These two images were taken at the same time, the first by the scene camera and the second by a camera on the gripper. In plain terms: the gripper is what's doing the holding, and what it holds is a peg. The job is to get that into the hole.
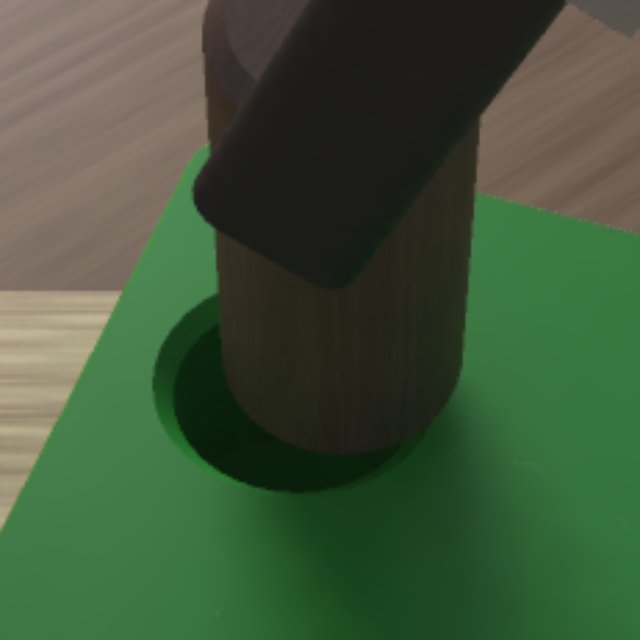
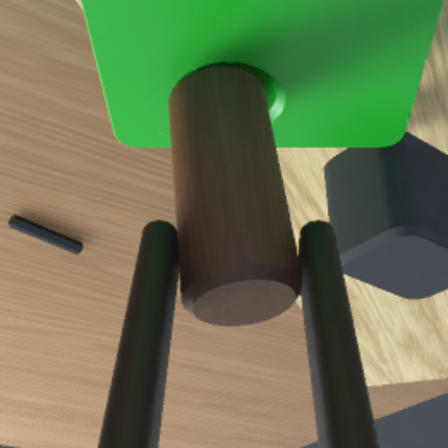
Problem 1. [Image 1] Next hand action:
Tilt the peg's rear end 7 degrees away from the viewer, pivoting on its tip. Move the peg 4.6 mm to the left and 1.8 mm toward the viewer. Then guide it straight in.

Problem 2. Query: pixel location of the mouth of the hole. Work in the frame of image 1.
x=295, y=382

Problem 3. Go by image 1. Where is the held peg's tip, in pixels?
x=342, y=361

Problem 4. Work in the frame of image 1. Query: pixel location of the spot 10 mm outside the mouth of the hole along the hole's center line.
x=297, y=317

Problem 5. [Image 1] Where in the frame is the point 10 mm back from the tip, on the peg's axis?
x=342, y=305

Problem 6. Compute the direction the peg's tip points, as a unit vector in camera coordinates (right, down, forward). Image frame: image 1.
[0.03, 0.50, 0.87]

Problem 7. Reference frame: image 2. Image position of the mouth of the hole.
x=228, y=100

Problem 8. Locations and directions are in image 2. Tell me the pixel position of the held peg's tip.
x=216, y=94

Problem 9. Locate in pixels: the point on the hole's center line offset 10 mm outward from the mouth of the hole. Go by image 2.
x=228, y=132

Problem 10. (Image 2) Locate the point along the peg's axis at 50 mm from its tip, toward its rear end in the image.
x=242, y=286

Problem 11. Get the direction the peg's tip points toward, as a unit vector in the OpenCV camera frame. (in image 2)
[-0.12, -0.72, 0.69]

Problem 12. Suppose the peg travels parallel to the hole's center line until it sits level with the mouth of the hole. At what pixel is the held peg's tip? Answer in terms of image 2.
x=216, y=90

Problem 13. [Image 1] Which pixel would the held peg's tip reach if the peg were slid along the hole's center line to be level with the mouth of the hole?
x=341, y=370
